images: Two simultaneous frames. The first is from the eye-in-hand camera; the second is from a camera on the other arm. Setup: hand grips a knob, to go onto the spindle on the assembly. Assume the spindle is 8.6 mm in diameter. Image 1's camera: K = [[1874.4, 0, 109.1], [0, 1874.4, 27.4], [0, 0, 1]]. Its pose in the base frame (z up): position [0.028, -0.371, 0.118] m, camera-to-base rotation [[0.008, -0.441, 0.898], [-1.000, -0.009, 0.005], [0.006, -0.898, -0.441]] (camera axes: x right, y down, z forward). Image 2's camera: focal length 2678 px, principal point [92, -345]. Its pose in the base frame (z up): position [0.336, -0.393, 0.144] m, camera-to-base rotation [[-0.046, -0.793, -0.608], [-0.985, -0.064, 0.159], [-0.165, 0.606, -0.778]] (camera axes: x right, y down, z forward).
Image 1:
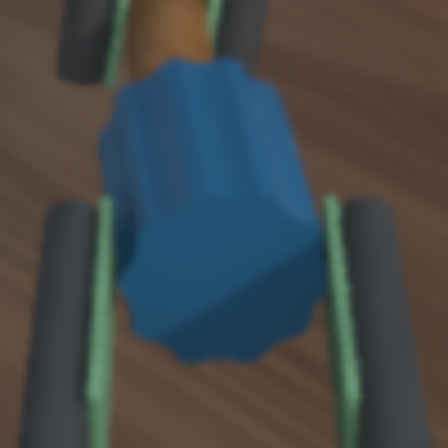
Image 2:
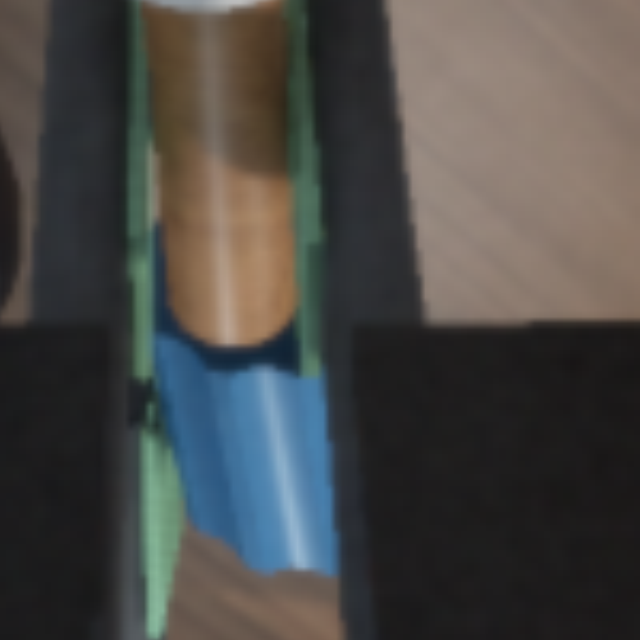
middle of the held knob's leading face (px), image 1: [194, 139]
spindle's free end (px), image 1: [173, 91]
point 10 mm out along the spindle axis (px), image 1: [178, 145]
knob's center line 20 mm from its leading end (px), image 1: [220, 256]
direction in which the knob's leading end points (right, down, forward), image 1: [-0.08, -0.49, 0.87]
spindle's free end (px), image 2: [233, 292]
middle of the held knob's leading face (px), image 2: [273, 258]
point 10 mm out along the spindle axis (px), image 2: [239, 380]
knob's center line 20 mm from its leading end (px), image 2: [300, 428]
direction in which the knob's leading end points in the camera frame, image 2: [-0.14, -0.76, -0.63]
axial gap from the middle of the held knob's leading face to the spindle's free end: 1.9 mm
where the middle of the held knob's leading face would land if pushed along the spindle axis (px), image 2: [272, 240]
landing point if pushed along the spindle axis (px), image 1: [193, 129]
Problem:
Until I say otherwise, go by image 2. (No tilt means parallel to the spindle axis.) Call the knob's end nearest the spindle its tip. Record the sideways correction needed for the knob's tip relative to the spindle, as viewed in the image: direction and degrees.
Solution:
Right, 4°
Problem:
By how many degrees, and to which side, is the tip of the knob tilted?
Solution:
4° to the left
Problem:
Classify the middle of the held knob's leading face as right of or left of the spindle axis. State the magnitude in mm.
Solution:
right, 2.8 mm
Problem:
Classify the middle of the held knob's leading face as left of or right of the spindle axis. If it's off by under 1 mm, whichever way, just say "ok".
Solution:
right
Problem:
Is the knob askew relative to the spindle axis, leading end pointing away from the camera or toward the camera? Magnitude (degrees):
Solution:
away, 1 degree
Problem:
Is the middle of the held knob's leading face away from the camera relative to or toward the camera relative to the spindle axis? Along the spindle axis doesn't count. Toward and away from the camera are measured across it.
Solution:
away
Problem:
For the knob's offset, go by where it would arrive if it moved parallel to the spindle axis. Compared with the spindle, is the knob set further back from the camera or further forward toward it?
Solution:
Further back
